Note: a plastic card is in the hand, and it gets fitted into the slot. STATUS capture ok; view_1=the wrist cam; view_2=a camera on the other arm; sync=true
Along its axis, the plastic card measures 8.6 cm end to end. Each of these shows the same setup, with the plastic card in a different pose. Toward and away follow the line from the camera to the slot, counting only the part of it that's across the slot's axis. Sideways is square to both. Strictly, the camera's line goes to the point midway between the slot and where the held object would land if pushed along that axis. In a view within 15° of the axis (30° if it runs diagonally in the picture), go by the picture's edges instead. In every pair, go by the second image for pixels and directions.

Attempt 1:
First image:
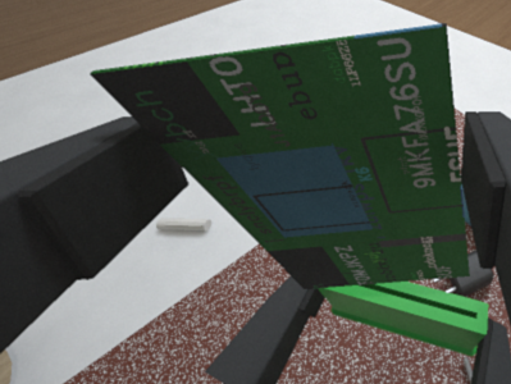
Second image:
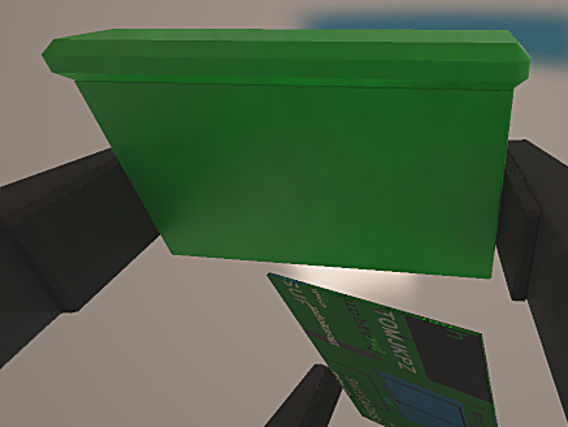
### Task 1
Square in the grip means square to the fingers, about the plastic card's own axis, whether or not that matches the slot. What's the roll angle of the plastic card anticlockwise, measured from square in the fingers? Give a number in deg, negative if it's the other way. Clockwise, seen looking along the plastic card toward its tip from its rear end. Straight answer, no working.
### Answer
-0.3
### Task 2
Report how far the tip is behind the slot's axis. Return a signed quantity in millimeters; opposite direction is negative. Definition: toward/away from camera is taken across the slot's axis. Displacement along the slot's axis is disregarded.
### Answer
-2.6
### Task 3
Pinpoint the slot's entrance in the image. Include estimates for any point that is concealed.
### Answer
(331, 246)

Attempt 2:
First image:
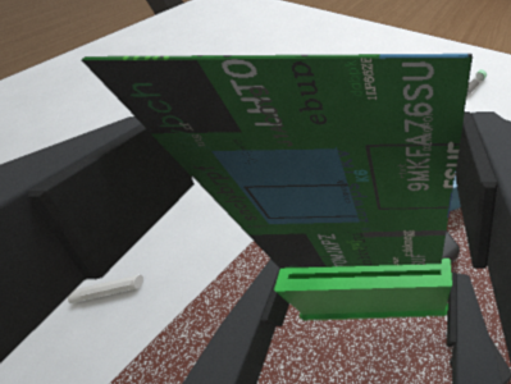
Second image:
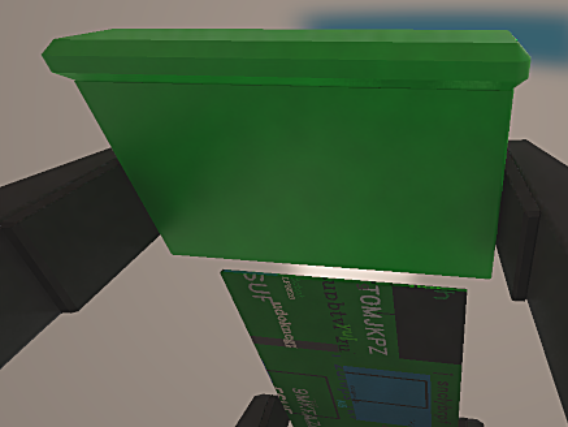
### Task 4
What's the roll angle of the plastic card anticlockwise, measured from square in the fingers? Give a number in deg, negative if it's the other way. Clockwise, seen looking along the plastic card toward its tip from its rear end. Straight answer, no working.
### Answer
0.0
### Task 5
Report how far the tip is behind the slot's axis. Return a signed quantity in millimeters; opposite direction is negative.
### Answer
-0.1
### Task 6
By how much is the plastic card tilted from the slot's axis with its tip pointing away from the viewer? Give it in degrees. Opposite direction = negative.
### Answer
0.1
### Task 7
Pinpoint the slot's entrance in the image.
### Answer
(331, 246)

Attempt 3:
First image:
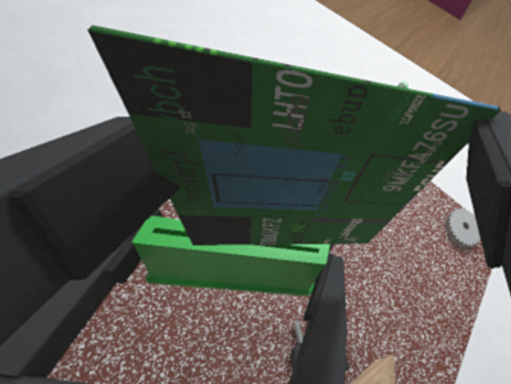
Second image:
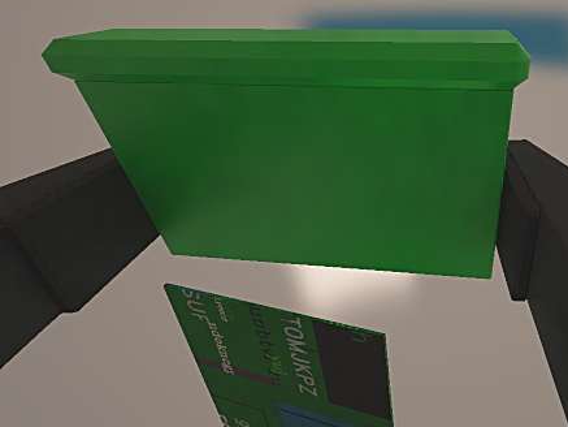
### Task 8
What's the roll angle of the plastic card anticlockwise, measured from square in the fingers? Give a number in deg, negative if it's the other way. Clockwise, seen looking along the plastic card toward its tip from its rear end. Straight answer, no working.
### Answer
5.0
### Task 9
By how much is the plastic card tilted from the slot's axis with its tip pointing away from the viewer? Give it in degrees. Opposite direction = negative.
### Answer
4.7
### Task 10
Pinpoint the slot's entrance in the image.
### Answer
(331, 246)

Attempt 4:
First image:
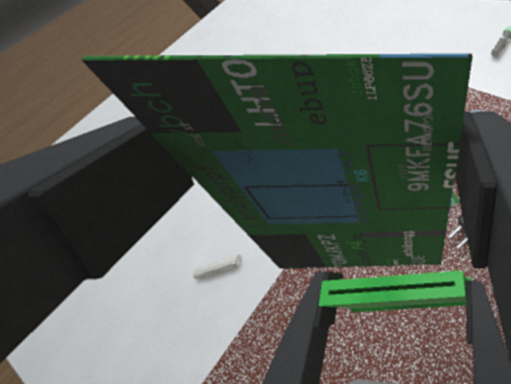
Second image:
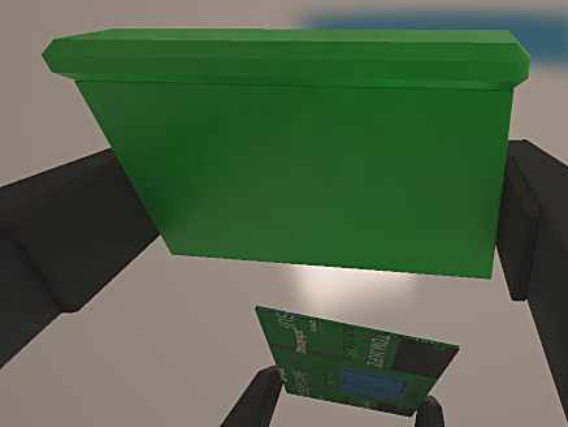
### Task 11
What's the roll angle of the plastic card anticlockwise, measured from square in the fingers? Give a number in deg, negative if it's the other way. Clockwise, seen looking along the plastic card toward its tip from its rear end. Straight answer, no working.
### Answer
0.0
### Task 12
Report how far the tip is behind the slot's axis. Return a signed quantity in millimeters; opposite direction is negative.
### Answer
3.3
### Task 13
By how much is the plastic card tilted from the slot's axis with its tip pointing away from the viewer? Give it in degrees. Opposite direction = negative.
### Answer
-14.0
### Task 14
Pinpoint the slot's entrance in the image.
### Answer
(331, 246)

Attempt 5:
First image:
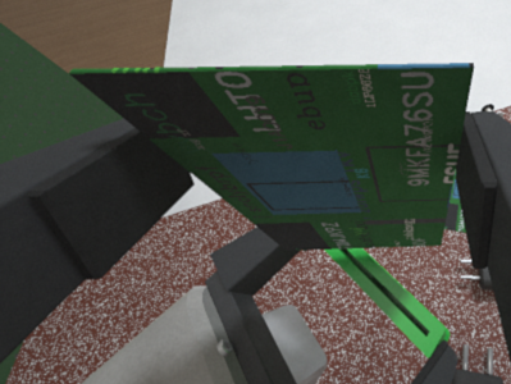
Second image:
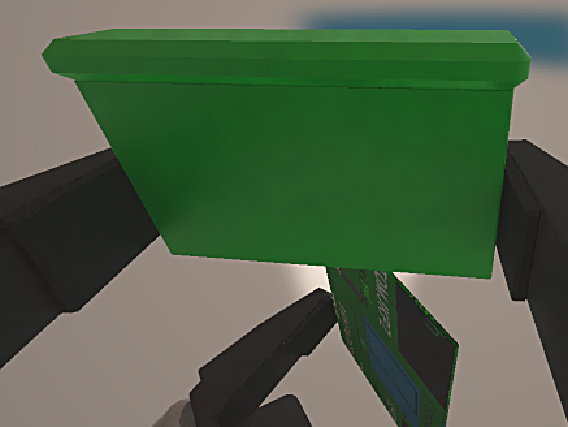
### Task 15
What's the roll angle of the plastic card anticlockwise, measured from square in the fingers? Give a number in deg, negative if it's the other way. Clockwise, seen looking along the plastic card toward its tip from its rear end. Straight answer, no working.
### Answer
0.2
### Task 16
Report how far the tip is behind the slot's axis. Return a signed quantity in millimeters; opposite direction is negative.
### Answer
2.6
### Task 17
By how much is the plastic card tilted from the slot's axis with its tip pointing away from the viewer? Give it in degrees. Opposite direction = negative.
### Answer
-4.3
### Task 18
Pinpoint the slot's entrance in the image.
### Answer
(331, 246)
